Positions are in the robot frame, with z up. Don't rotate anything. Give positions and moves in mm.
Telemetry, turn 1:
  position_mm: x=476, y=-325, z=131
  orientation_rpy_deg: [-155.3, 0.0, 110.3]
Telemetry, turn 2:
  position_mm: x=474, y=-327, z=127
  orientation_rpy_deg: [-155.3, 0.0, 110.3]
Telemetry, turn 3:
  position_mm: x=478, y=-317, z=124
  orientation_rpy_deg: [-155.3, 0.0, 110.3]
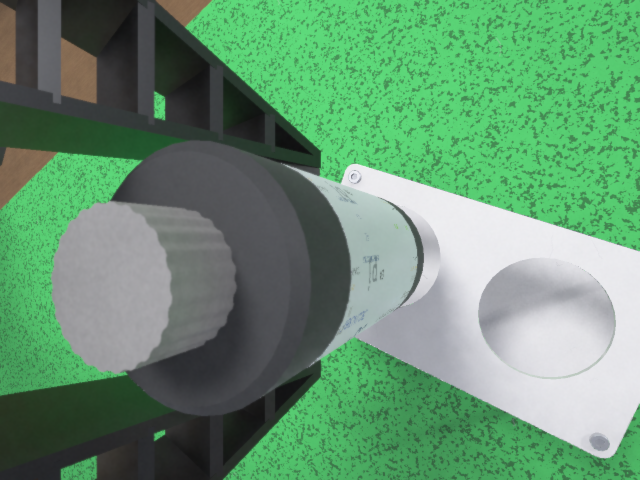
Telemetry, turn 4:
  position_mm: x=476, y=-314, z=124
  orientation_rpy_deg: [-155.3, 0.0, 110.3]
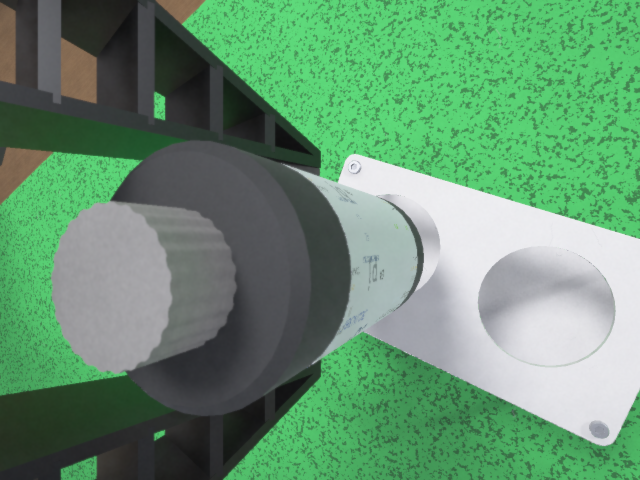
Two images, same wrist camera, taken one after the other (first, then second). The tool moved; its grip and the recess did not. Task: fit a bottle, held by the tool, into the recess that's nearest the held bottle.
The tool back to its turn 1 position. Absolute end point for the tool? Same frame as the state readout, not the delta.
x=476, y=-325, z=131
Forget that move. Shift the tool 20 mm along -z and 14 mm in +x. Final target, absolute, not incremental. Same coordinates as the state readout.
x=490, y=-314, z=104
